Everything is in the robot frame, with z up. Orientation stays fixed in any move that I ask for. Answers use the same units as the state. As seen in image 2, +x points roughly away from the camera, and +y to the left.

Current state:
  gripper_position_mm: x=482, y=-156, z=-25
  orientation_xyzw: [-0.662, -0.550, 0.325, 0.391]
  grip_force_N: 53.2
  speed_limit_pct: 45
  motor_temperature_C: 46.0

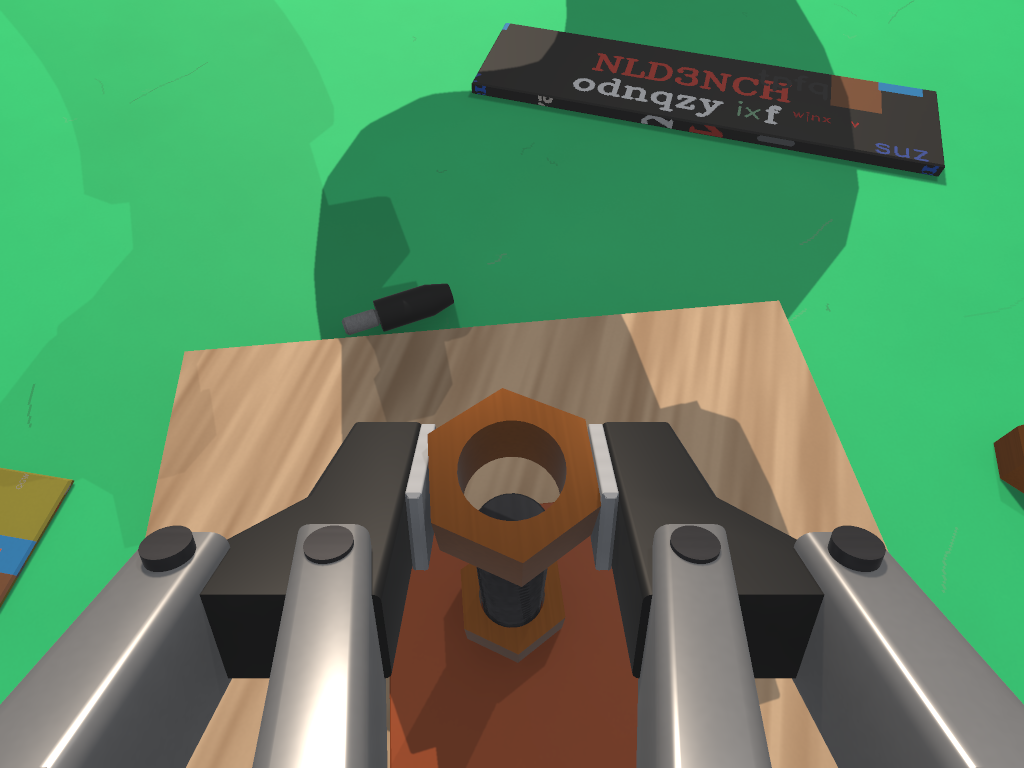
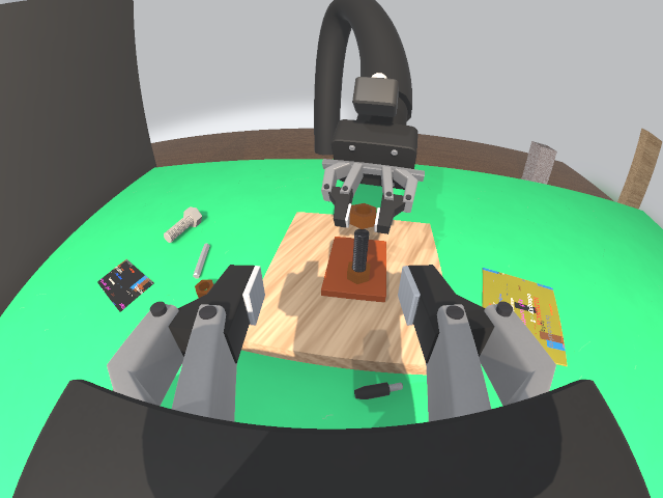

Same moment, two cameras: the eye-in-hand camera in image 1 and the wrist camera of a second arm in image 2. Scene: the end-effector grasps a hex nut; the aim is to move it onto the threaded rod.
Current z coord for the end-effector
-25

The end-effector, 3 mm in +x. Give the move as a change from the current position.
x=3, y=0, z=0
